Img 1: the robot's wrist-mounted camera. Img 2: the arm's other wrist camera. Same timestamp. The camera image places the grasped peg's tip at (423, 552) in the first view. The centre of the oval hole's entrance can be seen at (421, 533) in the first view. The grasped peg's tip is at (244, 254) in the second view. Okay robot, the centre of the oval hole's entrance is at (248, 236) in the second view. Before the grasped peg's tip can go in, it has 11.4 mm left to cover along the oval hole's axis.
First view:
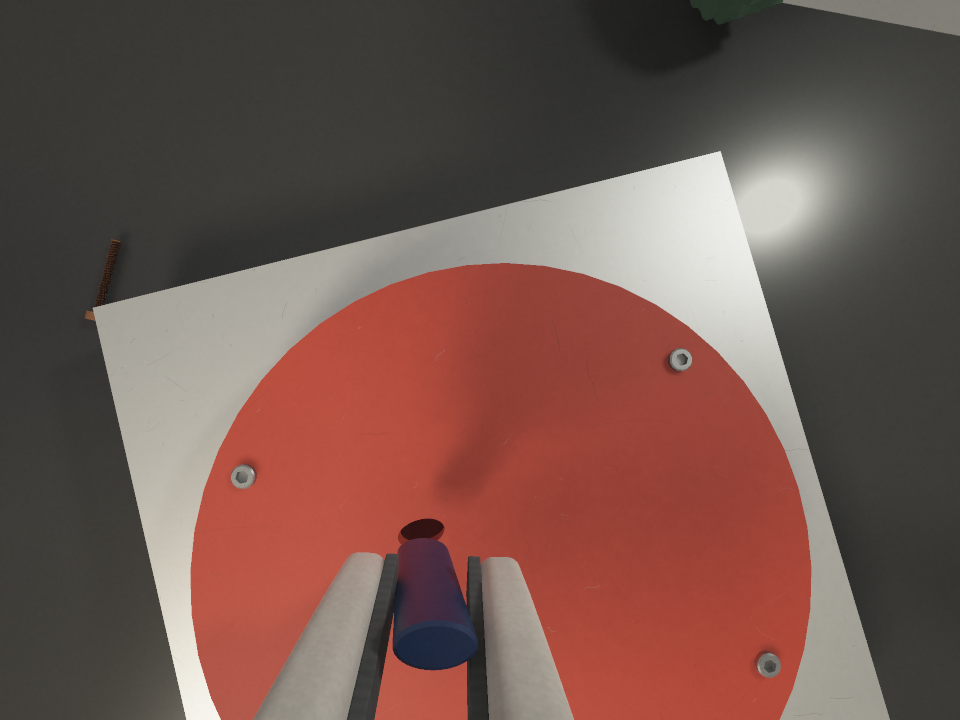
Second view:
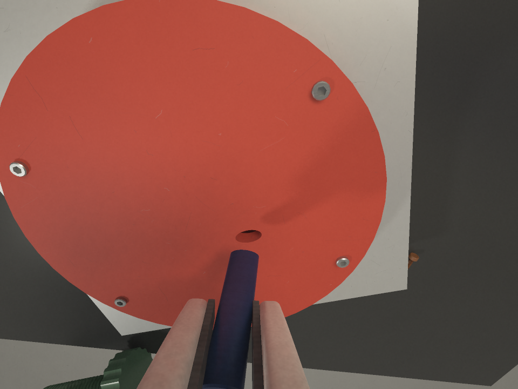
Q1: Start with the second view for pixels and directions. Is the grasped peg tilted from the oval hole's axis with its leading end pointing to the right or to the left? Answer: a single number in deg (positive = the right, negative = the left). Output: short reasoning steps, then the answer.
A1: Leading end at (244, 254)
30 mm back along its center line: (231, 333)
If it were straight, that would be at (241, 331)
The difference has a component of 10.4 px to the left
At about 3.66 px/mm, that's 10.4 / 3.66 = 2.8 mm
Its rear end leans asin(2.8 / 30) = 5° that way, so its leading end points to the right
Final answer: +5

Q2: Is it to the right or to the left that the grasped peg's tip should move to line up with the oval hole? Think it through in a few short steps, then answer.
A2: Leading end at (244, 254), oval hole at (248, 236)
Gap along the axis ≈ 11.4 mm
Pushed straight in, it lands at (245, 234)
Its miss has a component of 2.9 px to the left
Scale that way ≈ 2.53 px/mm
Offset = 2.9 / 2.53 = 1.1 mm
Final answer: right

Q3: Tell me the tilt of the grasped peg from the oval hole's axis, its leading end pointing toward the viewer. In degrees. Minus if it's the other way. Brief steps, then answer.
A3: Leading end at (244, 254)
30 mm back along its center line: (231, 333)
If it were straight, that would be at (241, 331)
The difference has a component of 2.1 px away from the viewer
At about 2.2 px/mm, that's 2.1 / 2.2 = 1.0 mm
Its rear end leans asin(1.0 / 30) = 2° that way, so its leading end points toward the viewer
Final answer: +2

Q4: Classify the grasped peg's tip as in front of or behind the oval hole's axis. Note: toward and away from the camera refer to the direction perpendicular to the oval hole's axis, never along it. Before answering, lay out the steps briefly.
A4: The second view: leading end at (244, 254), oval hole at (248, 236)
The first view: leading end at (423, 552), oval hole at (421, 533)
Let g be the gap along the axis, d the offset away from the second view's camera, and s the offset to the right in the second view
s ≈ -1.1 mm
In the second view it looks 6.6 mm out along the axis: 0.64 g + 0.77 d + 0.01 s = 6.6
In the first view it looks 3.4 mm out along the axis: 0.25 g - 0.95 d + 0.21 s = 3.4
Solving: g = 11.3 mm, d = -0.8 mm
Final answer: in front

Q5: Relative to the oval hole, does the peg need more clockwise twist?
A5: No.
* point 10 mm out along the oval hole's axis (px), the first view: (418, 545)
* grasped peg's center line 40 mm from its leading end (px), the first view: (433, 631)
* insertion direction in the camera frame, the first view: [-0.03, 0.06, 1.00]
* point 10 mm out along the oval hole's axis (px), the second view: (248, 253)
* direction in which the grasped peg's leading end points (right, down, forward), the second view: [0.09, -0.55, 0.83]
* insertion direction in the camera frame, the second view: [0.00, -0.53, 0.85]
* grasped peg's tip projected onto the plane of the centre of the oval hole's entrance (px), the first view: (426, 537)

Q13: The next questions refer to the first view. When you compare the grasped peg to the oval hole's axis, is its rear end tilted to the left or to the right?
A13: right
